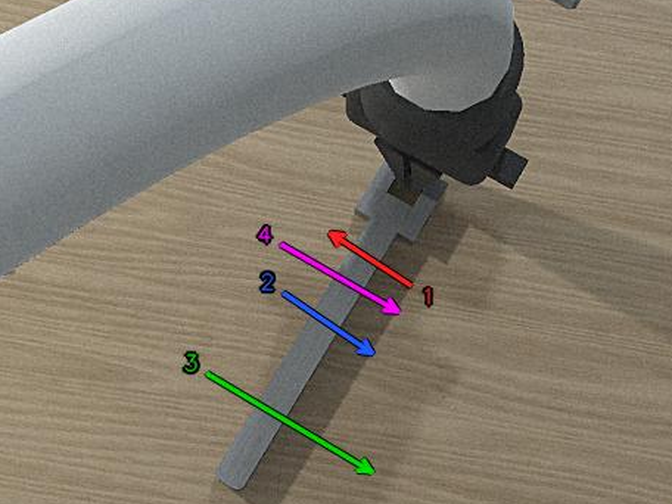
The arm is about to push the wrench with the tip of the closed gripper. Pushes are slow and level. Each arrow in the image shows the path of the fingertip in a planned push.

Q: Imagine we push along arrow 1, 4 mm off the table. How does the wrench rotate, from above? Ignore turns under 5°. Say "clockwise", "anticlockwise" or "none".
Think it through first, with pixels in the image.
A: The push goes from (410, 285) to (331, 233).
In the image, it goes mostly left.
The center of mass is at (334, 308).
The push's line passes above the center of mass.
Pushing left, above the center of mass, turns it counterclockwise.
Answer: anticlockwise
